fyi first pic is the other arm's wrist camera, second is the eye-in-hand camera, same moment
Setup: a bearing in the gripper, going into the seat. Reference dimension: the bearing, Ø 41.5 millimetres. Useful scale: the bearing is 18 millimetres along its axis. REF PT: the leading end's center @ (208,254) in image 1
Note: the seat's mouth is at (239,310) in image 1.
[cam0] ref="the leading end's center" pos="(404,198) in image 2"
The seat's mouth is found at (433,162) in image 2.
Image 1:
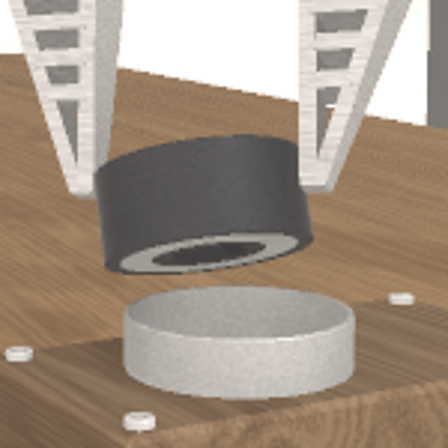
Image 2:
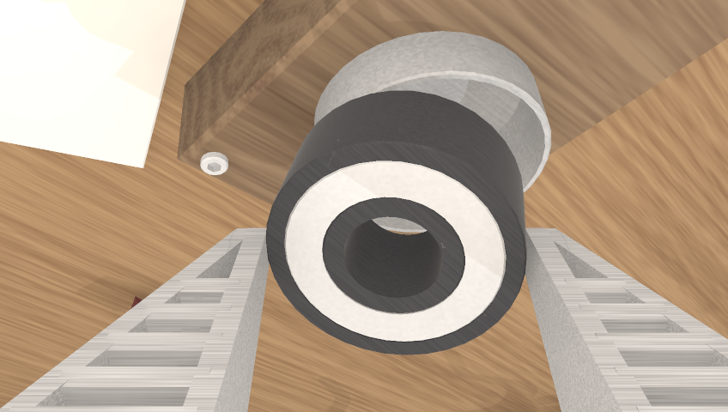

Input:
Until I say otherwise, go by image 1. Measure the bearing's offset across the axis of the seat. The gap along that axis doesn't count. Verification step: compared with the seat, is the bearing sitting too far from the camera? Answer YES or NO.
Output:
YES
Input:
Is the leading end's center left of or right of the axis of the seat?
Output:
Left
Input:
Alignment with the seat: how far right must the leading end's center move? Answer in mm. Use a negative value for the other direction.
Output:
6
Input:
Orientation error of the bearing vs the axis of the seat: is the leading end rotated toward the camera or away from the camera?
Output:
Toward
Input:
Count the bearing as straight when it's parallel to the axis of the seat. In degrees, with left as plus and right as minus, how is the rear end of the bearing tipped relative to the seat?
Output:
+8°
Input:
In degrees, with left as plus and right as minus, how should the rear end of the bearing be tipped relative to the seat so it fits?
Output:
-8°
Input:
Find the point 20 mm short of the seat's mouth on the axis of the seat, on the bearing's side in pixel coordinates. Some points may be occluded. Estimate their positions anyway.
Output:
(239,209)
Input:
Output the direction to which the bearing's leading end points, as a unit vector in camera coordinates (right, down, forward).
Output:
[0.12, 0.96, -0.23]
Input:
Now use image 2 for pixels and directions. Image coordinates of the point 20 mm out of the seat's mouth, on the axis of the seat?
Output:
(449,248)
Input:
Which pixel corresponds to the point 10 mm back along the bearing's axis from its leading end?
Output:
(398,229)
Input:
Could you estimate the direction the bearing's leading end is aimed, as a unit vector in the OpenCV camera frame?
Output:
[0.16, -0.53, 0.83]
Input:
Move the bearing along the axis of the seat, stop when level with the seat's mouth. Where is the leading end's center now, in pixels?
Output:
(398,155)
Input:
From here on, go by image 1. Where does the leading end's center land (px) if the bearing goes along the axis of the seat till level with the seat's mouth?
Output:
(208,305)
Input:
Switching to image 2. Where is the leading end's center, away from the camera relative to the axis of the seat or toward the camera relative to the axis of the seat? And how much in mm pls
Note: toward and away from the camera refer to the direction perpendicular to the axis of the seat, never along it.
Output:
Toward, 4 mm
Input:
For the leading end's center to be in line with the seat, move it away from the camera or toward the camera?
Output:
Away
